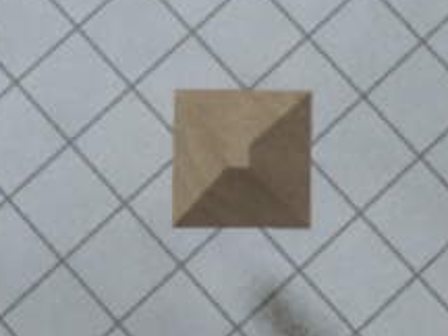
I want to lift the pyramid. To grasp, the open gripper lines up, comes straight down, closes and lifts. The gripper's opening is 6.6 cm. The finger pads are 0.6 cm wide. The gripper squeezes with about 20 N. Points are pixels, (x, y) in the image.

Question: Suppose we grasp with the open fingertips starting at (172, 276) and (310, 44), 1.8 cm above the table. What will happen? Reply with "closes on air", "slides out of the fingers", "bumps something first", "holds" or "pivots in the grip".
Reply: slides out of the fingers
